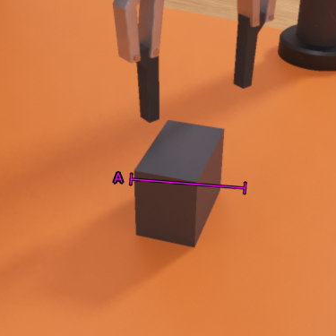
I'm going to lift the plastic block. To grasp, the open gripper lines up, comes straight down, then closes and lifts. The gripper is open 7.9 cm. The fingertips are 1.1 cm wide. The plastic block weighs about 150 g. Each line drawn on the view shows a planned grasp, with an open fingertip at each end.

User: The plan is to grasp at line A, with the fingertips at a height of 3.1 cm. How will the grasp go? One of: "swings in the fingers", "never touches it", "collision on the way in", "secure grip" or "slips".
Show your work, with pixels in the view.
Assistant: Open fingertips: [131, 179] and [244, 188]
Way in: clear.
The fingers overlap it by 2.3 cm from their tips.
Width at the pads: 4.3 cm
Once gripped, the pads press on it about 5° from head-on.
Weight: about 150 g
Center of mass: [180, 181], 0.8 cm horizontally from the middle of where it's gripped
The pads can hold that.
Answer: secure grip
